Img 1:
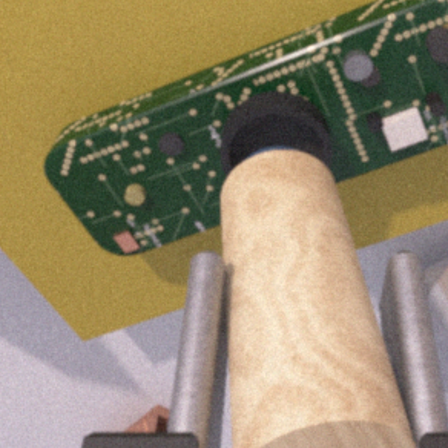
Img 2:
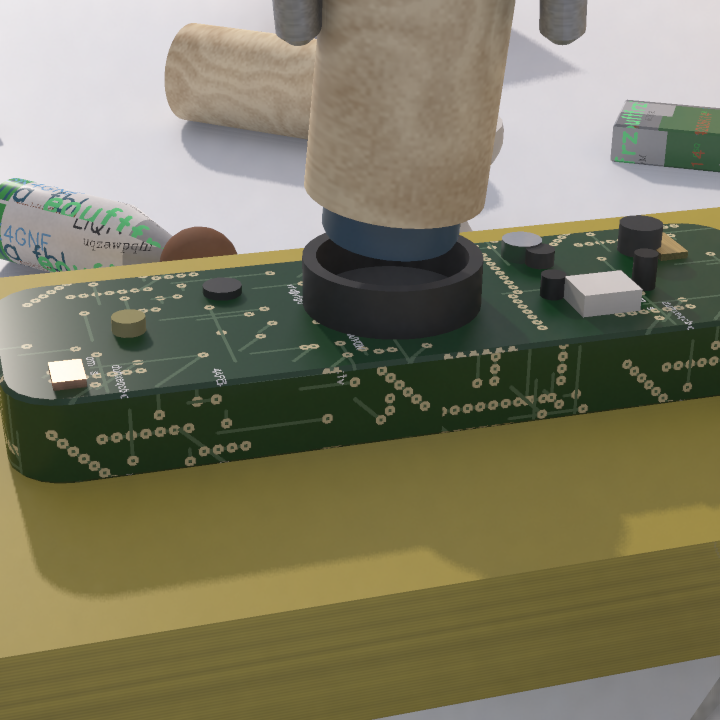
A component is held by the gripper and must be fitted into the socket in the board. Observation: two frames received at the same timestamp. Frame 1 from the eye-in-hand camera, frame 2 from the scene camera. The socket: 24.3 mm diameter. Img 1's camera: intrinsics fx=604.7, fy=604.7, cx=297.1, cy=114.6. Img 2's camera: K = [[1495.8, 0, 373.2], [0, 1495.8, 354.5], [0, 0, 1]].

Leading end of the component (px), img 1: (275, 179)
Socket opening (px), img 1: (276, 156)
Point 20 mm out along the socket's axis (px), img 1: (277, 205)
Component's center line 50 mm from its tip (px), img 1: (305, 350)
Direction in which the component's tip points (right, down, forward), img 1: [-0.14, -0.52, 0.84]
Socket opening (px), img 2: (392, 255)
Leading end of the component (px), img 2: (389, 232)
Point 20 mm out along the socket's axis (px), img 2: (395, 133)
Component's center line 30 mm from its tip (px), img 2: (412, 43)
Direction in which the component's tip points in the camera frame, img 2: [-0.10, 0.87, 0.48]
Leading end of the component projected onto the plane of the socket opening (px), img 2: (389, 263)
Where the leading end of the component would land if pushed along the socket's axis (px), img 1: (275, 167)
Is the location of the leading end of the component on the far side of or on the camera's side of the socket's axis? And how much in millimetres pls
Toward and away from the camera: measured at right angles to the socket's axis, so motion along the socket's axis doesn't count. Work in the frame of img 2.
Camera's side, 3.6 mm
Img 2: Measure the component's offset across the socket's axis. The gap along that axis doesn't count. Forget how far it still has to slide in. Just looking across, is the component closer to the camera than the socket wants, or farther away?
closer
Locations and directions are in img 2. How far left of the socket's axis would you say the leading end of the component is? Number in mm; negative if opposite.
+0.5
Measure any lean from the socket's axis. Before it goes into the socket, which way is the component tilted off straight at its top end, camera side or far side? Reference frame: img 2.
Camera side
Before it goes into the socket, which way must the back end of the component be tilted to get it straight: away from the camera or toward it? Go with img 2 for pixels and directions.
The back end must be tilted 2.3° away from the camera.
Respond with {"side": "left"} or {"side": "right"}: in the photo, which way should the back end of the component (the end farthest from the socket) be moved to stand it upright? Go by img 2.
{"side": "left"}
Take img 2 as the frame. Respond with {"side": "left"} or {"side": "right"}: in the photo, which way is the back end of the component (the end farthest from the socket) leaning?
{"side": "right"}
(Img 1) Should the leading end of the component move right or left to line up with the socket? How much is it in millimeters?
Right, 0.2 mm
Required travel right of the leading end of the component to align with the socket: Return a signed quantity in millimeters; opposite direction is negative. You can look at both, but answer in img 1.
+0.2
